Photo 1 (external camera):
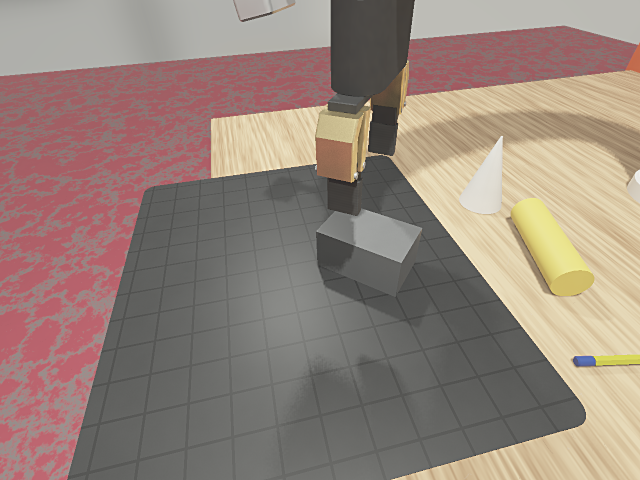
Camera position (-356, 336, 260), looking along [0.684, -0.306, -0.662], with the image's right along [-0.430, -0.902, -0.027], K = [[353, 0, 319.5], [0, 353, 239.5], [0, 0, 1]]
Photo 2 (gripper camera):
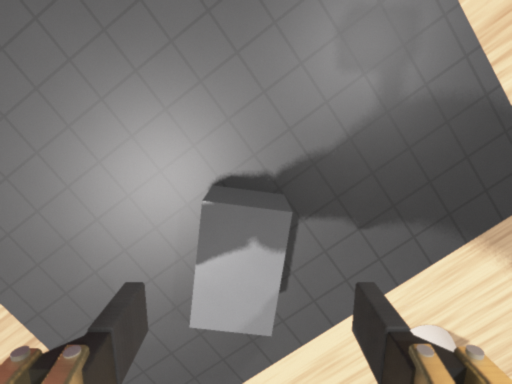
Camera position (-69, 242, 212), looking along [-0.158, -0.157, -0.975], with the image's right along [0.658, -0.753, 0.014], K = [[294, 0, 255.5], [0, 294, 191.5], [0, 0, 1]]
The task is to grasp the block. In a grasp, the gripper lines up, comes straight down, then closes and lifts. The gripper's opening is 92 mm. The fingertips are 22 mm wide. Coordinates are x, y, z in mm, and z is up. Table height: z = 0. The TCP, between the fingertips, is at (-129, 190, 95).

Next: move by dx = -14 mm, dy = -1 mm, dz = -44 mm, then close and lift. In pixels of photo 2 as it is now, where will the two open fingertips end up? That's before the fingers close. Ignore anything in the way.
(159, 279) and (312, 279)

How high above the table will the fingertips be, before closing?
51 mm

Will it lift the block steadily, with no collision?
No
